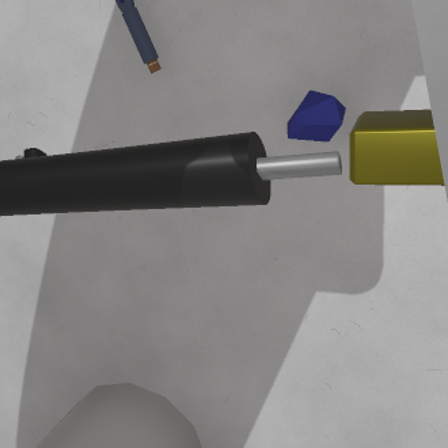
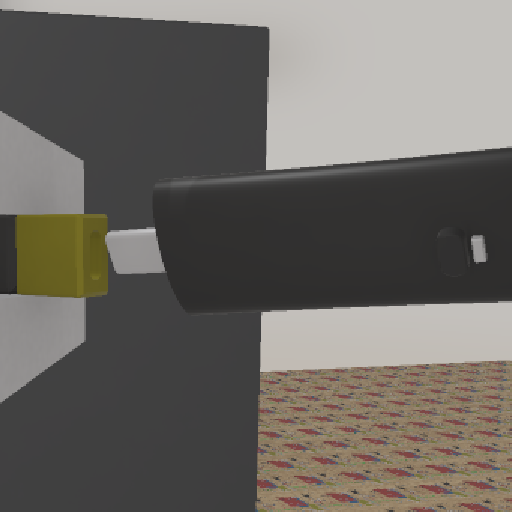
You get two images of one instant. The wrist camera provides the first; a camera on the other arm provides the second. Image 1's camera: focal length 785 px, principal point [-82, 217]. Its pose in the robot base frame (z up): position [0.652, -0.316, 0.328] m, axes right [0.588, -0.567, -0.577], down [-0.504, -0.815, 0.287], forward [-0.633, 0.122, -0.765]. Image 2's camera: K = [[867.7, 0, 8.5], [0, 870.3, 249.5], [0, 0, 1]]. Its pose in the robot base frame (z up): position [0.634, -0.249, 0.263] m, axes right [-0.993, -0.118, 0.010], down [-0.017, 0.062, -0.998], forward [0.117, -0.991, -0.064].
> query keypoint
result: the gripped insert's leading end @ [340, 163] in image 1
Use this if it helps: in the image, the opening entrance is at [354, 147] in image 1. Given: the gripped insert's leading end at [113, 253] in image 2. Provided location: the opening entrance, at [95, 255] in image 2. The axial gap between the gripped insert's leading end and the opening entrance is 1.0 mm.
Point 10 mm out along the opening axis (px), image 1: [223, 148]
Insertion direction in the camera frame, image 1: [0.83, 0.03, -0.56]
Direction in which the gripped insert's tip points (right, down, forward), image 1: [0.85, -0.05, -0.52]
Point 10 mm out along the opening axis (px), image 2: [201, 257]
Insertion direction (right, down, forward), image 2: [-0.75, -0.01, 0.66]
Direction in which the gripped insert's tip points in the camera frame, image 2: [-0.79, 0.06, 0.61]
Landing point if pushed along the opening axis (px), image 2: [104, 252]
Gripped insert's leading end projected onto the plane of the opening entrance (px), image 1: [353, 163]
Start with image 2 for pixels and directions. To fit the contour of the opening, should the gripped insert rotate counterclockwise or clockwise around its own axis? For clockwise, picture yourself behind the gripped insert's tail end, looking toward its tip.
Clockwise
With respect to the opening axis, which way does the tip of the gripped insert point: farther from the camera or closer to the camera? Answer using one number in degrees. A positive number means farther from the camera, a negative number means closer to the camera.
-4
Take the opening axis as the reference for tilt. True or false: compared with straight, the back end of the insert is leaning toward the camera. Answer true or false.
false
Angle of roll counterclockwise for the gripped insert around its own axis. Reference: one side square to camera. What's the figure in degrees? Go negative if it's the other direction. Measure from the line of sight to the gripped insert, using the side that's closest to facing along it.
+27
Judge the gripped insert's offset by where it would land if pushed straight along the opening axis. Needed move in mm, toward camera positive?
1.3 mm
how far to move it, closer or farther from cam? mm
closer, 1.3 mm
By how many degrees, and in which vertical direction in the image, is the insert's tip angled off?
4° down
